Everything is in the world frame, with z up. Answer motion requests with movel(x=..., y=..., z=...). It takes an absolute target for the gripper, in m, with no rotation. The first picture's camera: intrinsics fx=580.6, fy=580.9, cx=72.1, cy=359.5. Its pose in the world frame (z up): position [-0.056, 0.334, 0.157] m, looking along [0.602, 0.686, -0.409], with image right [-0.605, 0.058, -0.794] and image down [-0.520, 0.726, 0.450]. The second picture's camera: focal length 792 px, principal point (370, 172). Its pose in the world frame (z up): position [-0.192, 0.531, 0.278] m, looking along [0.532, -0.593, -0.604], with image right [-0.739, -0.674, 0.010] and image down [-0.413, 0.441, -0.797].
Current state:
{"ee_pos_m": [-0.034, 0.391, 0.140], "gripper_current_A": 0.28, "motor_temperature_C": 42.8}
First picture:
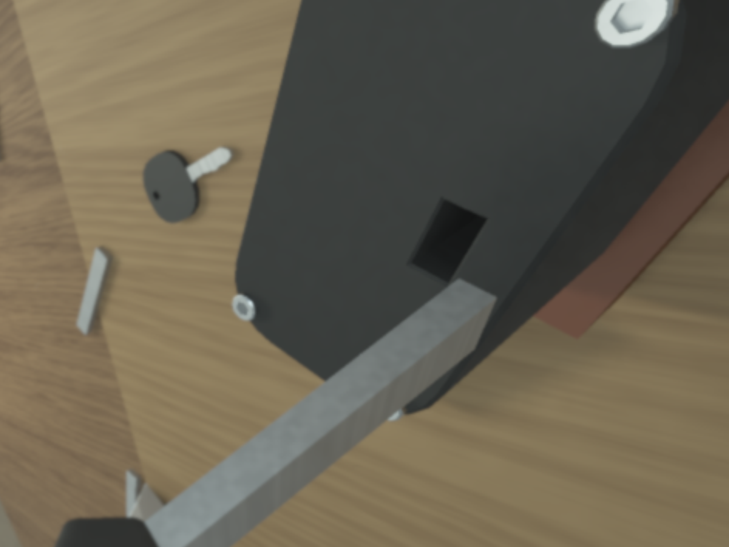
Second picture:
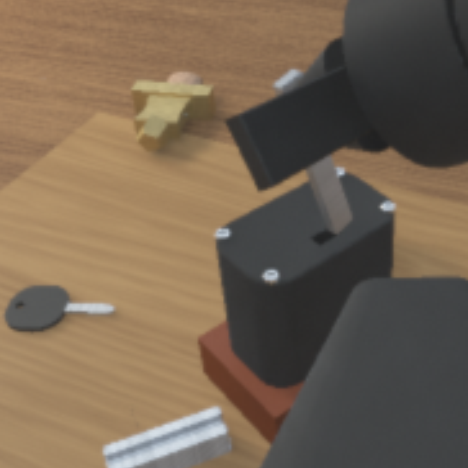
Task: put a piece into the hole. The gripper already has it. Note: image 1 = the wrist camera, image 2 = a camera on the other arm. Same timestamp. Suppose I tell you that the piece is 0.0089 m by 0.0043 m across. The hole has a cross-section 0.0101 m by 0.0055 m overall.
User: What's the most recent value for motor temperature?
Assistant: 42.8 C
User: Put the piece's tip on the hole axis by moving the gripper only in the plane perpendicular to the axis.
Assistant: movel(x=-0.025, y=0.390, z=0.140)
